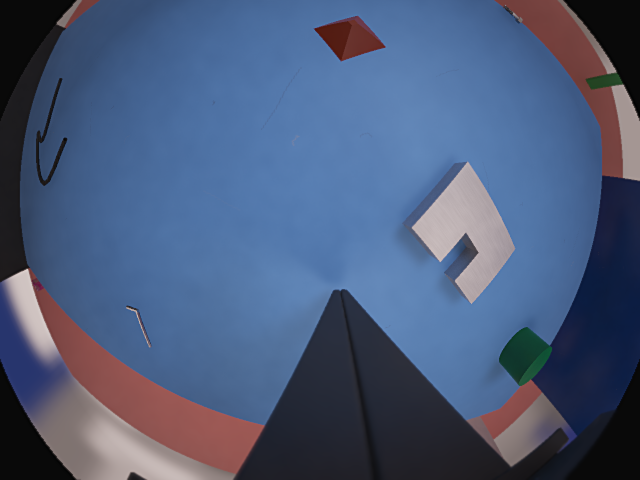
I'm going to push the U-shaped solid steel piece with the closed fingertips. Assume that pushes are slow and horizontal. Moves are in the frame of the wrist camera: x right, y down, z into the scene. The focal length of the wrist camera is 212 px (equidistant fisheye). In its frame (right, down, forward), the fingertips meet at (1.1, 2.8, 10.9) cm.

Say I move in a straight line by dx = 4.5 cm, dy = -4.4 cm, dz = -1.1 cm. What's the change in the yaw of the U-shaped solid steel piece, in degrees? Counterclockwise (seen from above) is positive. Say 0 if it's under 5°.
-17

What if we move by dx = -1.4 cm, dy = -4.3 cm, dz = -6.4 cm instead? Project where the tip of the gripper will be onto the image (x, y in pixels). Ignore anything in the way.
(302, 174)
